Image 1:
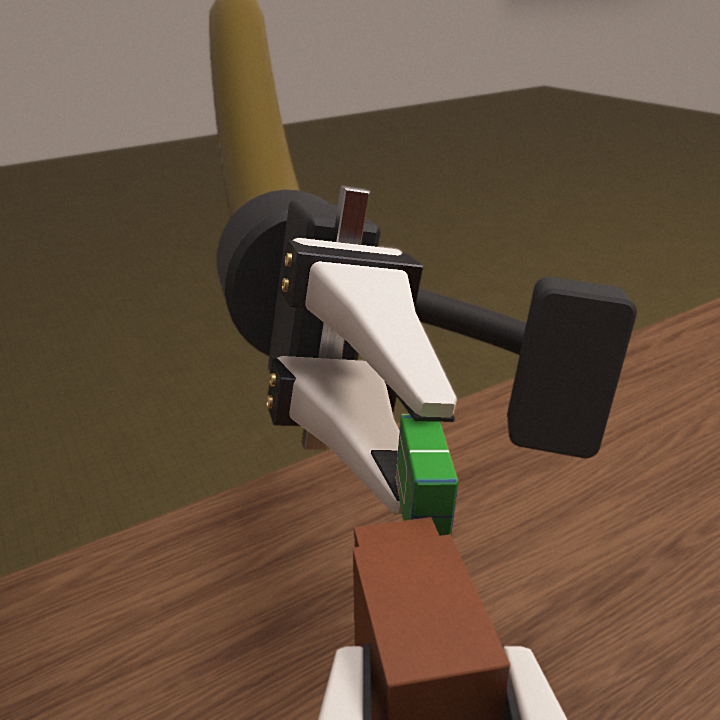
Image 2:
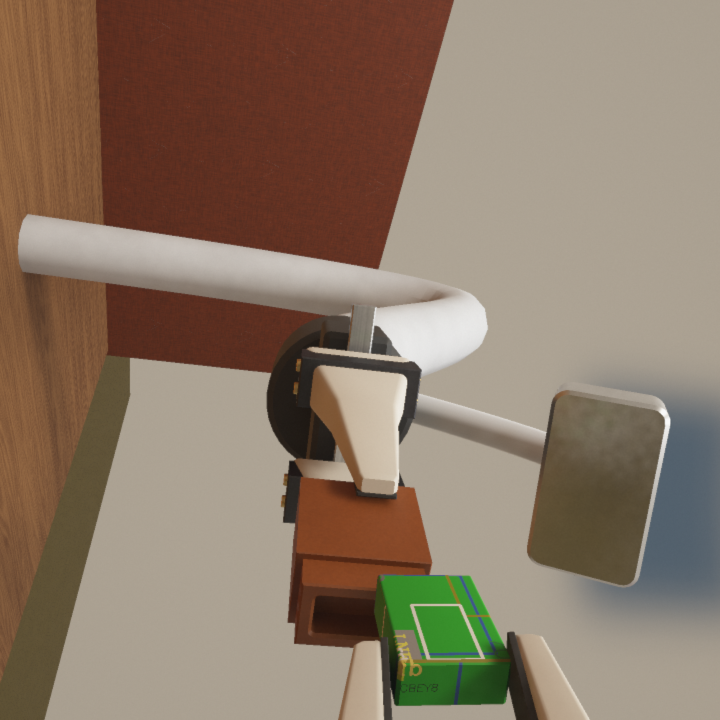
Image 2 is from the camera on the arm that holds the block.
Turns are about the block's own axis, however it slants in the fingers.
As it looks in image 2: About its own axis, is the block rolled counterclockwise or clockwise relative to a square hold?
Clockwise

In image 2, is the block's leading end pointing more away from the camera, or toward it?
Away
